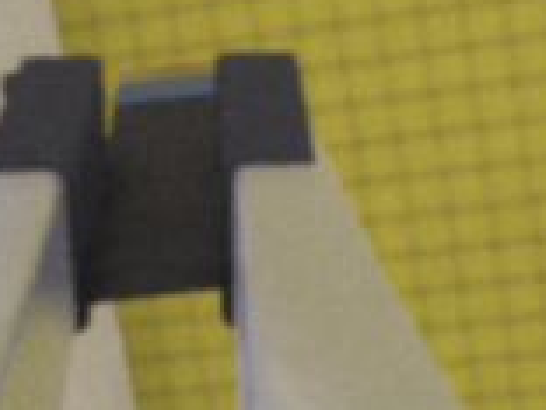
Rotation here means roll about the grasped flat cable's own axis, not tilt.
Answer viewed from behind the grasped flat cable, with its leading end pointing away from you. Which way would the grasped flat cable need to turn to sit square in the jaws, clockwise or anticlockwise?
clockwise

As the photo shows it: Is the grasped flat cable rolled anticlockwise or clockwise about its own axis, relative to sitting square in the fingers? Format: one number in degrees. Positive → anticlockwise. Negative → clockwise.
5.9
